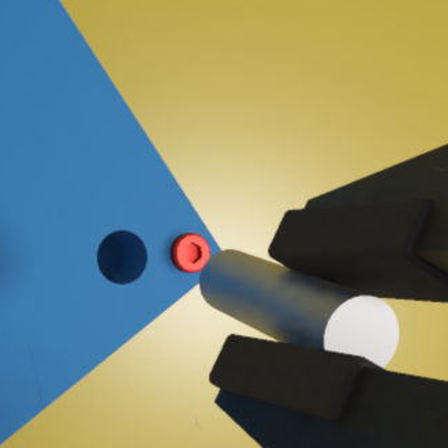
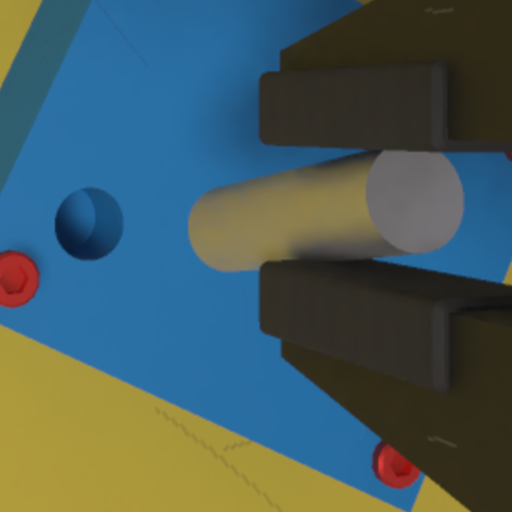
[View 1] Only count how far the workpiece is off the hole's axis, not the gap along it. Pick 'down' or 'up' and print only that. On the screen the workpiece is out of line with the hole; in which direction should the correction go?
up

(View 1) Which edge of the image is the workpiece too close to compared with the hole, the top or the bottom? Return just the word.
bottom

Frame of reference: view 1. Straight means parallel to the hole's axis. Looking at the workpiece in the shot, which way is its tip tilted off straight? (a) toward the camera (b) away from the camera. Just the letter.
b

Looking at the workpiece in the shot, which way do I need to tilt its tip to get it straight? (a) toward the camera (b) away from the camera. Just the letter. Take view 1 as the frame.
a

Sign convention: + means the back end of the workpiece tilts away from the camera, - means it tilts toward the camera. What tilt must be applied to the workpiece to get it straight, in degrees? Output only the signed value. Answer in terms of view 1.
+4

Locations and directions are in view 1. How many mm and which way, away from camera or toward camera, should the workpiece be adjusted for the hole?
1 mm away from the camera.

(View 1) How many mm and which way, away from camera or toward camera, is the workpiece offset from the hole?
1 mm toward the camera.

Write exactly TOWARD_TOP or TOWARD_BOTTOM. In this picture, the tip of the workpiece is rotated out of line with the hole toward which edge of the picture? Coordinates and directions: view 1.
TOWARD_TOP

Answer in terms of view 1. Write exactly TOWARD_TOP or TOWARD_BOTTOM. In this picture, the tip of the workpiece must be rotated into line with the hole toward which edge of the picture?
TOWARD_BOTTOM

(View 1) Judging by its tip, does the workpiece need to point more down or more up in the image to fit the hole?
down
